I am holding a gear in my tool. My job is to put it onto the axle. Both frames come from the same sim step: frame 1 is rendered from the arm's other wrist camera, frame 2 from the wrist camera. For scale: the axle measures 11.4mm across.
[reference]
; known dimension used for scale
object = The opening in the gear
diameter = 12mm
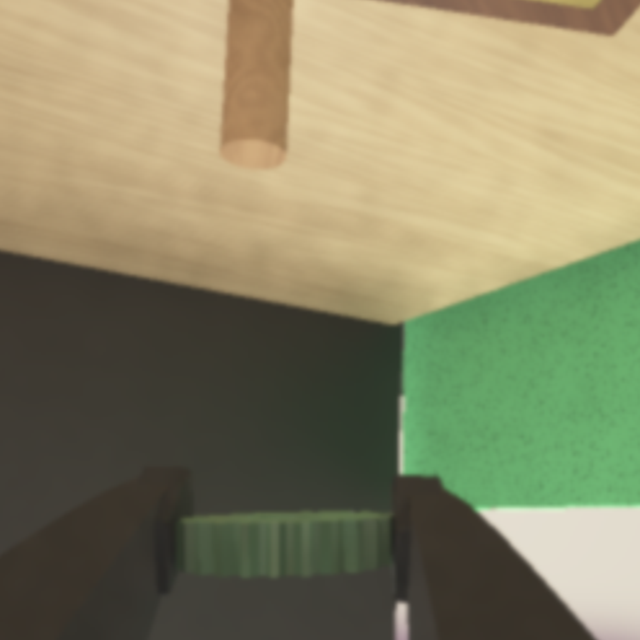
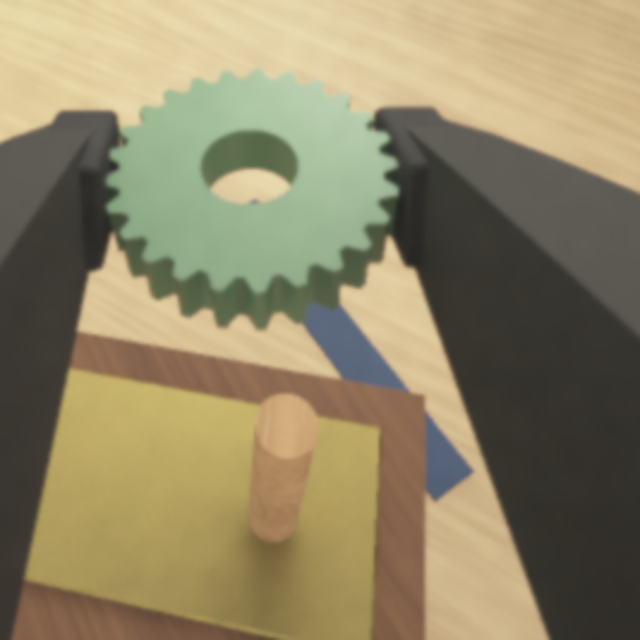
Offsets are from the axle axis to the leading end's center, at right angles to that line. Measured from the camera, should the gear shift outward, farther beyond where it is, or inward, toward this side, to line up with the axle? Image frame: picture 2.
Inward

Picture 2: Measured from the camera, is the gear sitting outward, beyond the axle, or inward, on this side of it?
Outward

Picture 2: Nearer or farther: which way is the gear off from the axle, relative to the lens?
Farther

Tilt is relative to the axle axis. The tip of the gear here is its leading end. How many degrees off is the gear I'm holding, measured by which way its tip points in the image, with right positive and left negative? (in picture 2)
4°

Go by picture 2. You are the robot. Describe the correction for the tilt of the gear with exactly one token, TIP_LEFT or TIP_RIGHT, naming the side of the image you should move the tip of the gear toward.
TIP_LEFT

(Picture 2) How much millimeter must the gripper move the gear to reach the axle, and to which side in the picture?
8 mm to the right

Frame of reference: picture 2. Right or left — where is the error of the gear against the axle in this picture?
Left

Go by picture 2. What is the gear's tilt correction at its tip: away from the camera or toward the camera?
The tip needs 4° away from the camera.
